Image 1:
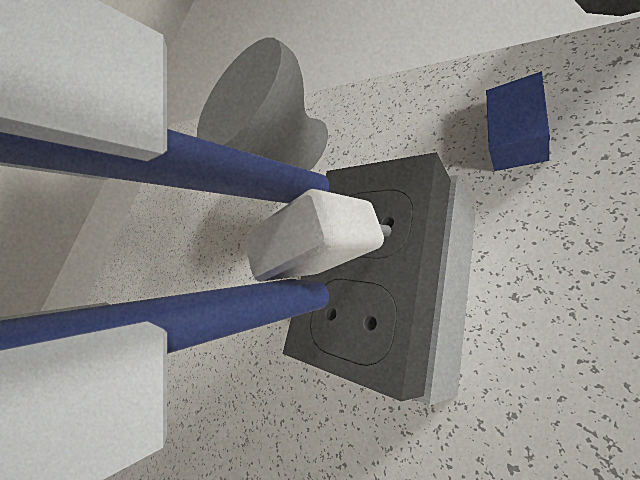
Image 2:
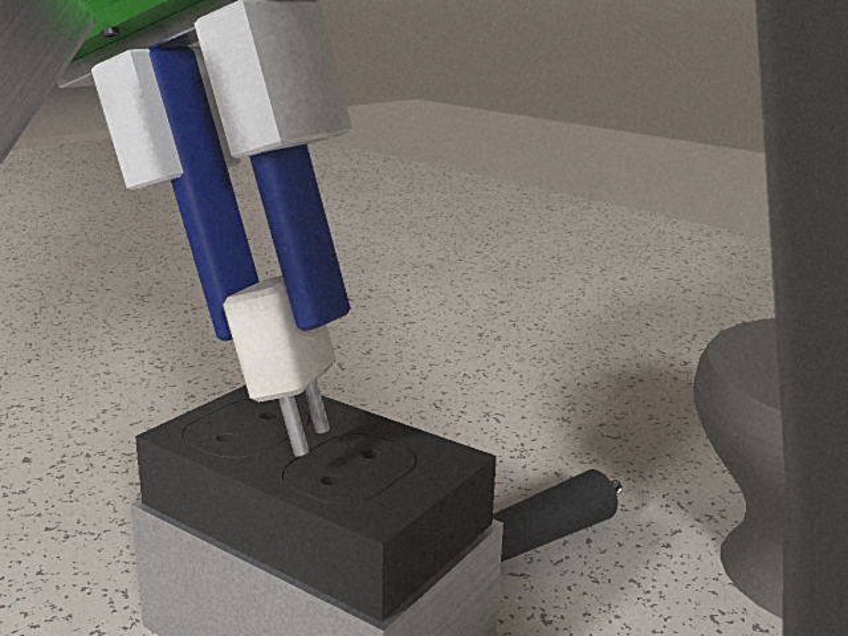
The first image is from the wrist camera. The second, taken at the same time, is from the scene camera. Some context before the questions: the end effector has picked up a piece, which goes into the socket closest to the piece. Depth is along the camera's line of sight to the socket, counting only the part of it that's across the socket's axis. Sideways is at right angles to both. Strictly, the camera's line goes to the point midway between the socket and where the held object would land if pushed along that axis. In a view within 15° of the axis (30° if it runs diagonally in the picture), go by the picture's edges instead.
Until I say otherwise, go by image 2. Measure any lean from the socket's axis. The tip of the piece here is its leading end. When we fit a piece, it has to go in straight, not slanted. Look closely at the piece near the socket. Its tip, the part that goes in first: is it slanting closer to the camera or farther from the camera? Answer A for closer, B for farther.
A
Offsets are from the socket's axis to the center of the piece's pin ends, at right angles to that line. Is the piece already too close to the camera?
No
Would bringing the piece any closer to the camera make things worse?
No
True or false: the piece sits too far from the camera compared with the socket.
True
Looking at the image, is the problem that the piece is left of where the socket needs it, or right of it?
It's left of it.
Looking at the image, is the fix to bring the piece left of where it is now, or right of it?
The fix is to bring it right.
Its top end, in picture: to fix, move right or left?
right
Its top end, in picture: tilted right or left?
left
